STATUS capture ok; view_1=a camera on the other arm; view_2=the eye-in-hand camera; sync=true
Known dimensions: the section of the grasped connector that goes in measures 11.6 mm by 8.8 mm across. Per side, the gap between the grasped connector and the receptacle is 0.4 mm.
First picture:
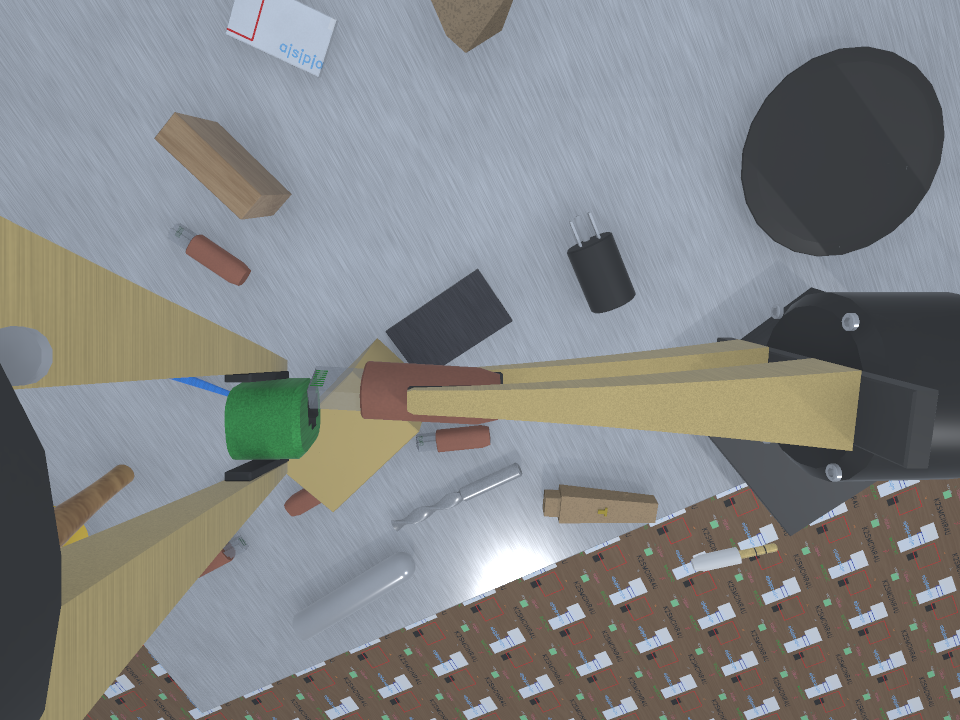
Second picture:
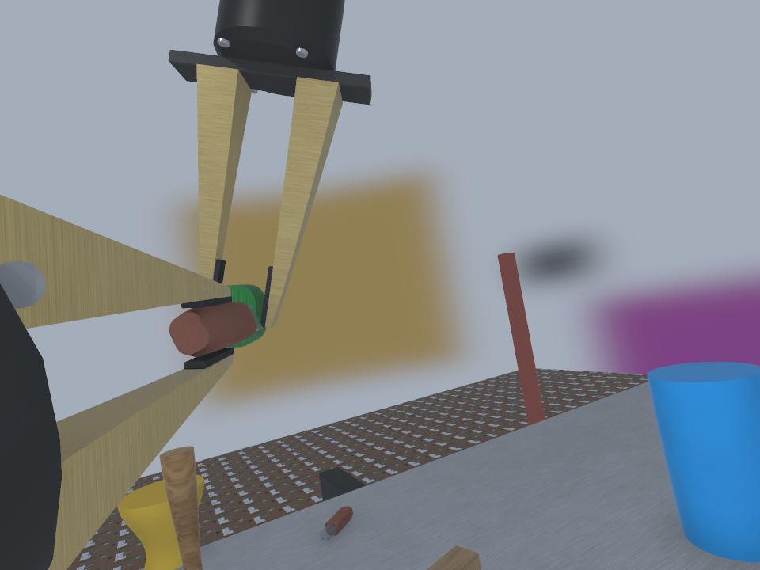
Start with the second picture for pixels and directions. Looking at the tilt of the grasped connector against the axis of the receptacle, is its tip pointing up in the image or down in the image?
Down
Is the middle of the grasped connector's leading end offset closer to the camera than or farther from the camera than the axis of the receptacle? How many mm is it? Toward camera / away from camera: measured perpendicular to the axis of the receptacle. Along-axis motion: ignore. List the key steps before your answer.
The second picture: tip at [250, 319], receptacle at [235, 323]
The first picture: tip at [312, 386], receptacle at [313, 408]
Let g be the gap along the axis, d the offset away from the second picture's camera, and s the offset downward in the second picture
s ≈ 0.4 mm
In the second picture it looks -6.6 mm out along the axis: 0.33 g + 0.94 d = -6.6
In the first picture it looks -0.2 mm out along the axis: 0.97 g + 0.12 d + 0.2 s = -0.2
Solving: g = 0.6 mm, d = -7.2 mm
Final answer: Closer, 7.2 mm
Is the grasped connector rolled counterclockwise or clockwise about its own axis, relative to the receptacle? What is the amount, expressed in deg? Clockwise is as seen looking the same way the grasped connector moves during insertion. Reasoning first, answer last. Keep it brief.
Across its tip, its midline runs from [244, 307] to [256, 331]
Matched to the receptacle, that would run from [250, 306] to [251, 332]
So it's rolled about 26° counterclockwise
Final answer: Counterclockwise, 26 degrees
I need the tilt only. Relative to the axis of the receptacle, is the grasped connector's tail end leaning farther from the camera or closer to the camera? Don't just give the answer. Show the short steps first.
Tip at [250, 319]
50 mm back along its center line: [195, 331]
If it were straight, that would be at [205, 334]
The difference has a component of 8.8 px farther from the camera
At about 3.02 px/mm, that's 8.8 / 3.02 = 2.9 mm
Its tail end leans asin(2.9 / 50) = 3° that way, so its tip points closer to the camera
Final answer: Farther
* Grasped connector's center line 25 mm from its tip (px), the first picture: [398, 391]
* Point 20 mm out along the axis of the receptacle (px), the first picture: [381, 407]
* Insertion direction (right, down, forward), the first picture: [-1.00, 0.01, -0.06]
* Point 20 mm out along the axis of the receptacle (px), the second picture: [218, 328]
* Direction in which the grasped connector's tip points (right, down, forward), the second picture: [0.07, 0.00, 1.00]
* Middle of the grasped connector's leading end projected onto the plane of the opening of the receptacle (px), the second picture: [251, 319]
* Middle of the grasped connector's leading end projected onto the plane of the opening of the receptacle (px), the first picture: [310, 386]
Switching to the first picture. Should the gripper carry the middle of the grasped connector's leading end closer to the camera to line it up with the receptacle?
No
